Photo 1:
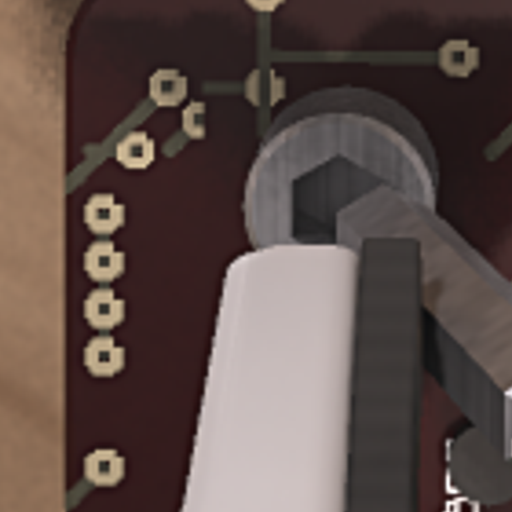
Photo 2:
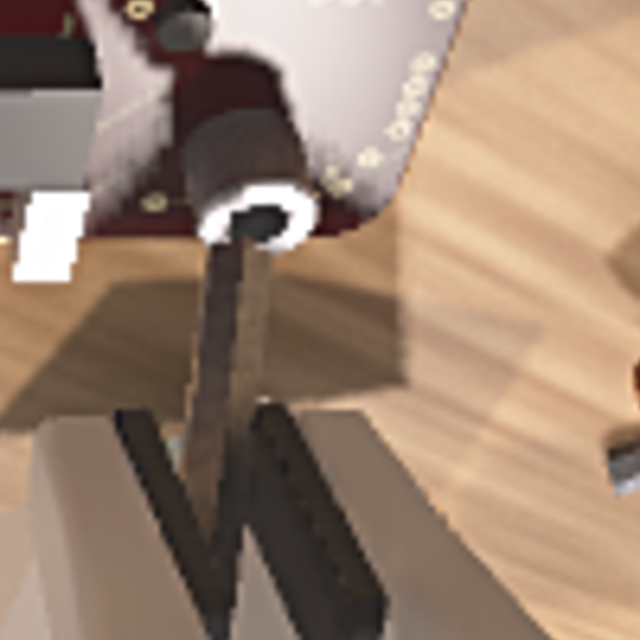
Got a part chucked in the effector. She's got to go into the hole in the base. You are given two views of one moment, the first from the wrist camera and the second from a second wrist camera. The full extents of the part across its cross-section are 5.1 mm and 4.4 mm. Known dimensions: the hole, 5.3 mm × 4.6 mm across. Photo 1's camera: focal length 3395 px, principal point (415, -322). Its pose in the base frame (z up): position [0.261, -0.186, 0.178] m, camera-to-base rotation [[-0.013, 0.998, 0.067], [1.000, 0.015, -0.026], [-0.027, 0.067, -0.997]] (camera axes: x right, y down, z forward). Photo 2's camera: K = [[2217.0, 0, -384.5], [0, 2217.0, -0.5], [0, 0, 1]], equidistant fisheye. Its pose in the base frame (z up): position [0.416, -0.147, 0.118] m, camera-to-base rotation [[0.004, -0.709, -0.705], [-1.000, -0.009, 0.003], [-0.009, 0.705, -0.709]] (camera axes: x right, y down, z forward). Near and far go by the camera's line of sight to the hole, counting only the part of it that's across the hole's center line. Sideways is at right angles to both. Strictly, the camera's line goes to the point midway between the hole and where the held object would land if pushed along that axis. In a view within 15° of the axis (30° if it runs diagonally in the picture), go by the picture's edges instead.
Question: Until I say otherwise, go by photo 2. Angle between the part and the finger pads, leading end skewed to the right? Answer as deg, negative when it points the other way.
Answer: 15
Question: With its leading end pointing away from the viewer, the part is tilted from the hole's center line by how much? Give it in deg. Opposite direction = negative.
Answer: 5
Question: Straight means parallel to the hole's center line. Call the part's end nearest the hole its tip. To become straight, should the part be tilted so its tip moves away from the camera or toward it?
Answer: It should be tilted so its tip moves toward the camera.
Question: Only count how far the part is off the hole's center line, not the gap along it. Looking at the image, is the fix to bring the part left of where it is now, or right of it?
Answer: The fix is to bring it right.
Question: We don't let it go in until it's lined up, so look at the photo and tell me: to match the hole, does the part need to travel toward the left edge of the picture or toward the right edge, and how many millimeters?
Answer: Toward the right edge, 1.9 mm
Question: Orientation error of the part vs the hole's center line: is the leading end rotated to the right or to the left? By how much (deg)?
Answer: 14 degrees right
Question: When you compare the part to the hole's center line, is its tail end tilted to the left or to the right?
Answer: left
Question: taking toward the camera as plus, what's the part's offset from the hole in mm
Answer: +1.2 mm
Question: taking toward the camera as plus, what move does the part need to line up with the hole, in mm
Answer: -1.2 mm
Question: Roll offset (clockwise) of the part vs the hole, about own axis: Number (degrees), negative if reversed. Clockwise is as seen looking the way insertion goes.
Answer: 0
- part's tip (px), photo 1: (382, 236)
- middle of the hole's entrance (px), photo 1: (339, 209)
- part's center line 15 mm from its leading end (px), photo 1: (460, 317)
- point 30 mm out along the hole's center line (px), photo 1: (300, 383)
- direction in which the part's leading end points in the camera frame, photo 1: [-0.23, -0.07, 0.97]
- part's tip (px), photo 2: (239, 256)
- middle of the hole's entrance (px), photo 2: (258, 224)
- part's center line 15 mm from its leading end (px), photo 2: (220, 427)
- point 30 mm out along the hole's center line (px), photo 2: (336, 585)
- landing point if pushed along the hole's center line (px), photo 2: (231, 220)
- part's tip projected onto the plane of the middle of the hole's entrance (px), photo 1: (384, 220)
